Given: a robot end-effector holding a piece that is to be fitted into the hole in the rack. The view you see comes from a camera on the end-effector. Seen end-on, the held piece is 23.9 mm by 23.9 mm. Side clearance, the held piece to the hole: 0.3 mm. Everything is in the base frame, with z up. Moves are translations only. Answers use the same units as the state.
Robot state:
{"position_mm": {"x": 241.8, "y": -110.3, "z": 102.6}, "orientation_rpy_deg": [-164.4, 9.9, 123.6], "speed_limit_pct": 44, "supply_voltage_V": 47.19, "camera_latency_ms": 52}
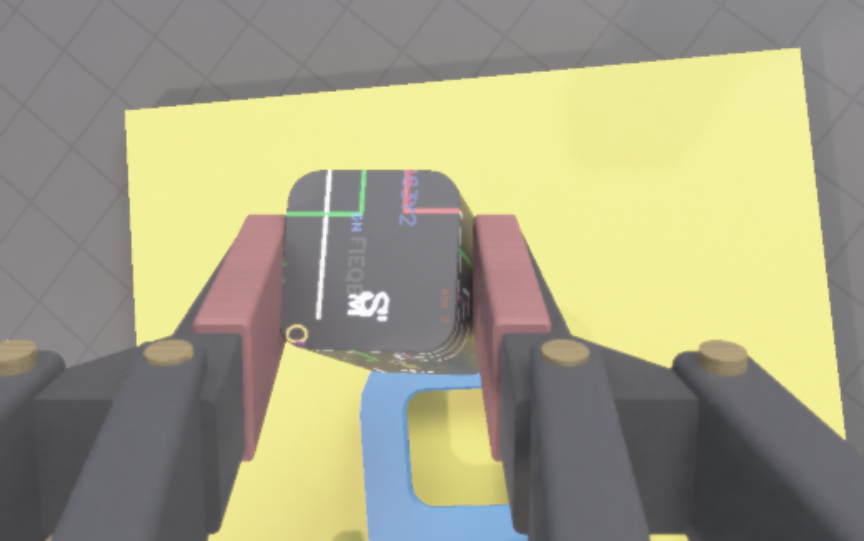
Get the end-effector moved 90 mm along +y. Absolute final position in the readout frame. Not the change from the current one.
{"x": 241.8, "y": -20.3, "z": 102.6}
